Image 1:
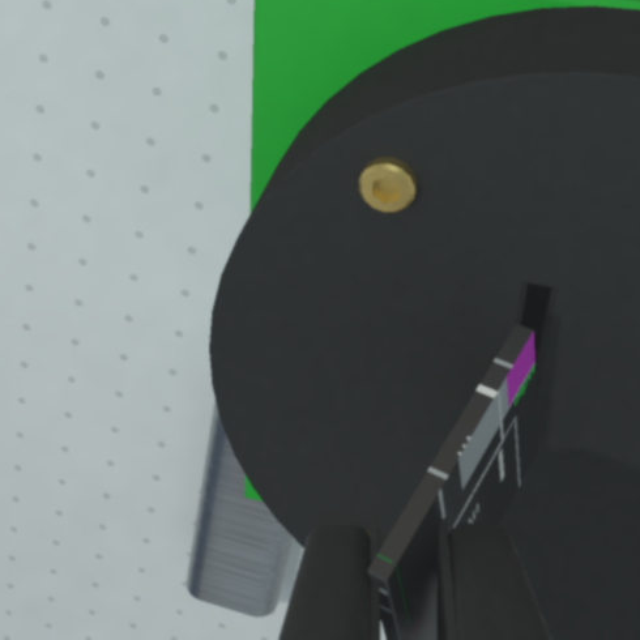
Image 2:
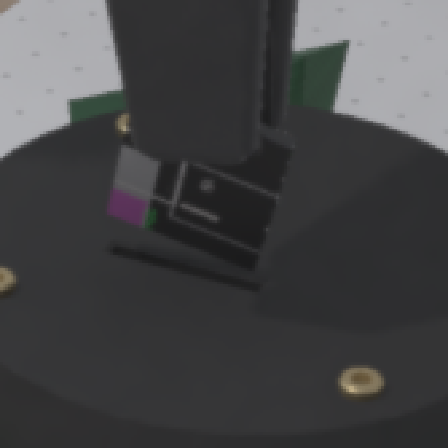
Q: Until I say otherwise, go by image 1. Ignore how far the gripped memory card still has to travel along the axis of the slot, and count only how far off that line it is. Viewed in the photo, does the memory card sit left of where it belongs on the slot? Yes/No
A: No
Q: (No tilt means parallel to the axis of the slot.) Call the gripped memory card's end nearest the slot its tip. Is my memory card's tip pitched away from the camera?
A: No.
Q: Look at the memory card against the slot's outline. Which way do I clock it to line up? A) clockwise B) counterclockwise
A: A
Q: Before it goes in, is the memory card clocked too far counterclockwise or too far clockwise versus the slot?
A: counterclockwise
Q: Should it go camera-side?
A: No.
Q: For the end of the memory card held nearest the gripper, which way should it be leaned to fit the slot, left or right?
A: right
